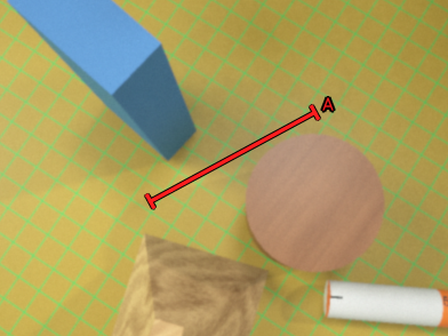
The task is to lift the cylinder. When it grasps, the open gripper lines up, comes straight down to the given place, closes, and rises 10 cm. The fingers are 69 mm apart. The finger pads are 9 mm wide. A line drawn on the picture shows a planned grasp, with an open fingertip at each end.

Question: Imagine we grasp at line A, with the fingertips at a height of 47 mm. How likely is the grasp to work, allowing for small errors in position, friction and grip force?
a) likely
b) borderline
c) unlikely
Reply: c
